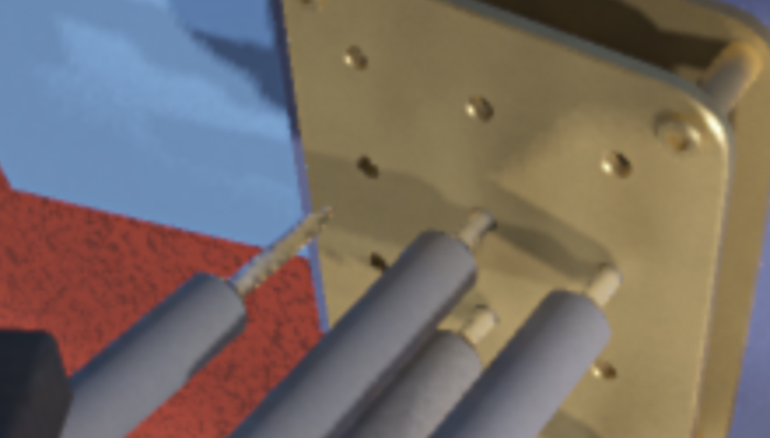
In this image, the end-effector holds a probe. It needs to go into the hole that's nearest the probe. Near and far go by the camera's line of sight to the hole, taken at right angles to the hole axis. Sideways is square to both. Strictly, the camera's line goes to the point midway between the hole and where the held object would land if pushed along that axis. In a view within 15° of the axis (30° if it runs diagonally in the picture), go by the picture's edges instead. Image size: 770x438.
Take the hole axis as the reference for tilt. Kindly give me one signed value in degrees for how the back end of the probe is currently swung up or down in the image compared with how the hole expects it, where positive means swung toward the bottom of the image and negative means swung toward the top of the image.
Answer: -3°

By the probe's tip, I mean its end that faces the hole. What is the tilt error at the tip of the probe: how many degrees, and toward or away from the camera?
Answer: 5° away from the camera

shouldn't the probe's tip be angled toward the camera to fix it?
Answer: yes

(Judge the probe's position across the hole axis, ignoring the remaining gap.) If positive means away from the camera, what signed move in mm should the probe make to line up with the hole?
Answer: -3 mm

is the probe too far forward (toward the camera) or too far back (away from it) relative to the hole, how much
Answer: too far back, 3 mm
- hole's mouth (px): [367, 167]
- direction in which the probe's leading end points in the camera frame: [0.53, -0.46, 0.71]
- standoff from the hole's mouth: 7 mm
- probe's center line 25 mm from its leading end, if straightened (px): [212, 324]
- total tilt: 6°
